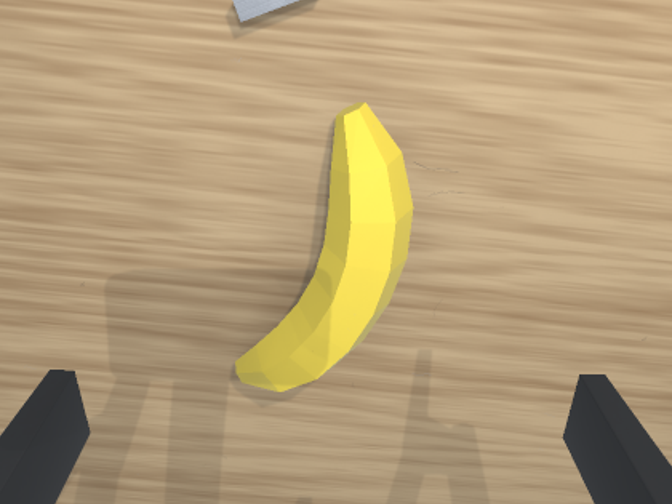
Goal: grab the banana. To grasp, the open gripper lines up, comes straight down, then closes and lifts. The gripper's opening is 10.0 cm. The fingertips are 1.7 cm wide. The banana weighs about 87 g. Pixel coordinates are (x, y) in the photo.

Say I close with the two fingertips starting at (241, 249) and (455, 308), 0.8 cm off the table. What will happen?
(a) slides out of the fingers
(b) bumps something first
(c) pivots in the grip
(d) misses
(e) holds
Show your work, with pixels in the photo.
Way in: clear.
The fingers overlap it by 2.3 cm from their tips.
Width at the pads: 3.6 cm
Once gripped, the pads press on it about 5° from head-on.
Weight: about 87 g
Center of mass: (337, 282), 0.7 cm horizontally from the middle of where it's gripped
The pads can hold that.
Answer: e
